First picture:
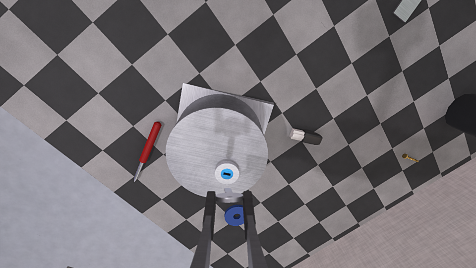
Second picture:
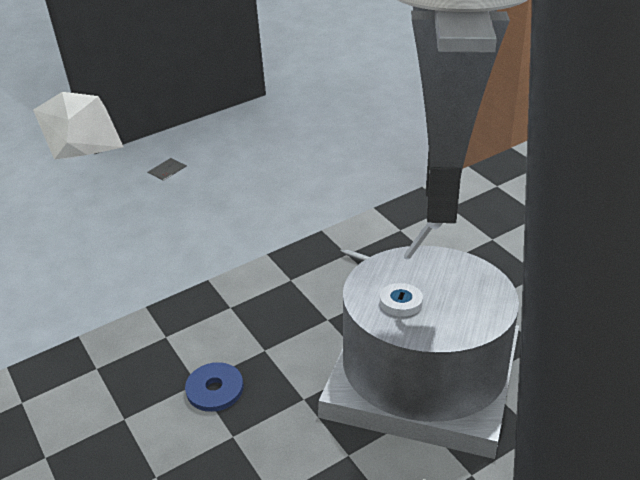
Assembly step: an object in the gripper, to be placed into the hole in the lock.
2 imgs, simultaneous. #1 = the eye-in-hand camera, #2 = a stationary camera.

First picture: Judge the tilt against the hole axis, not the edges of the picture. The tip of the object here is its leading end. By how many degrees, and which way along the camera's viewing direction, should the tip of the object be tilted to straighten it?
27° toward the camera
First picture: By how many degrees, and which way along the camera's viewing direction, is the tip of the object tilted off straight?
27° away from the camera
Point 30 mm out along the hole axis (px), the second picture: (403, 253)
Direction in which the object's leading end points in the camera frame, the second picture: [-0.43, 0.69, 0.59]
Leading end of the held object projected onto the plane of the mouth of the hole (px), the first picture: (227, 173)
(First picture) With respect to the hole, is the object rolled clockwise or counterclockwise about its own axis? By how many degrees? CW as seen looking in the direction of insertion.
Can't tell exactly from this view: probably between 9° counterclockwise and 41° counterclockwise. I'd look again from closer, or from another side.
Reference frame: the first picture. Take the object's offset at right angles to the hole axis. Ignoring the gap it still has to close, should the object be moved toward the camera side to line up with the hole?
No
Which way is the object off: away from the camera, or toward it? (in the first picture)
toward
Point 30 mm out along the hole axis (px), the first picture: (226, 192)
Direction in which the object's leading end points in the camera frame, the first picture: [-0.09, 0.06, 0.99]
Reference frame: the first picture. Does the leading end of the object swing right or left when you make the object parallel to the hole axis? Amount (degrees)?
3° right
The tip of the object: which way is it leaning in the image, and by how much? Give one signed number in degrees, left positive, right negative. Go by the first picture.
3°
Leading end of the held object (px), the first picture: (226, 189)
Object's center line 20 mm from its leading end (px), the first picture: (228, 193)
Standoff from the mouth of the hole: 27 mm
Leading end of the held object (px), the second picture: (405, 257)
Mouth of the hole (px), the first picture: (226, 174)
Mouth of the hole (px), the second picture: (401, 296)
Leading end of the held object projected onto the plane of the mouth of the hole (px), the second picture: (403, 296)
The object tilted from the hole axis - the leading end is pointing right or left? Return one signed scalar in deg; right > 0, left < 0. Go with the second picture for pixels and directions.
-27
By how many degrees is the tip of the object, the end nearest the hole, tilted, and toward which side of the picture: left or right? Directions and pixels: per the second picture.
27° to the left
